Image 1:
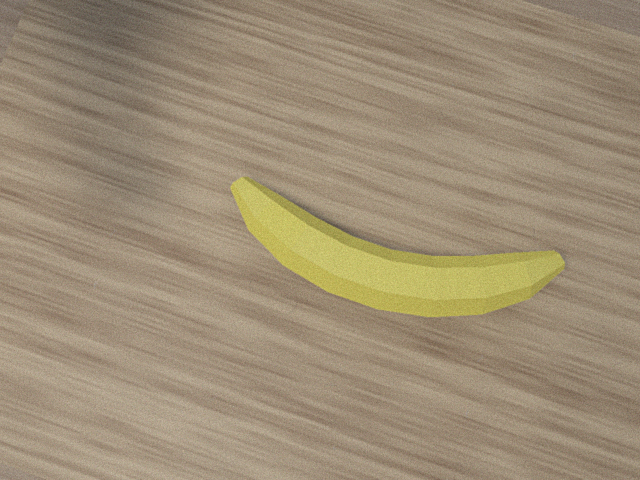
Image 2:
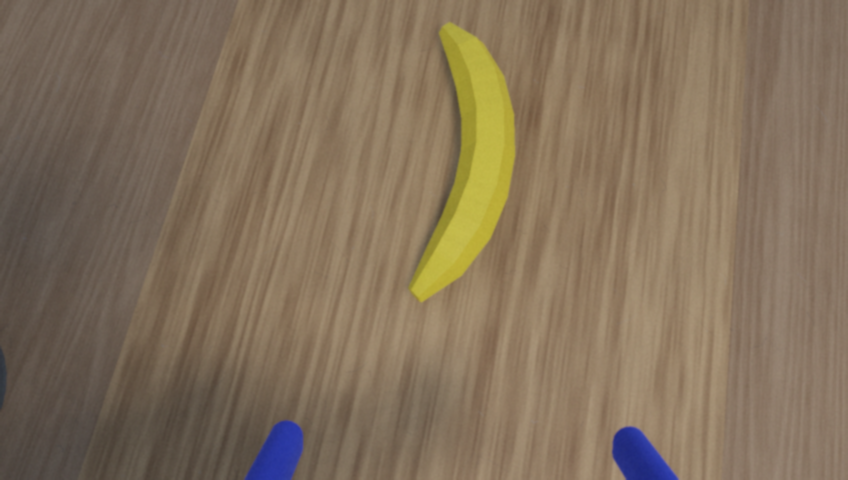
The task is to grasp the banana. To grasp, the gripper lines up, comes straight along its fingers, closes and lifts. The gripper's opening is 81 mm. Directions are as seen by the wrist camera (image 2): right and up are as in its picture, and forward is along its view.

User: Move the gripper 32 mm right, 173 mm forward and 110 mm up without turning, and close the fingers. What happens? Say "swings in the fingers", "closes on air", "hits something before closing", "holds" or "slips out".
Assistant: holds

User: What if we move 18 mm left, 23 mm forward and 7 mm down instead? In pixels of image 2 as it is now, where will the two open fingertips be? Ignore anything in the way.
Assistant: (257, 436) and (527, 441)
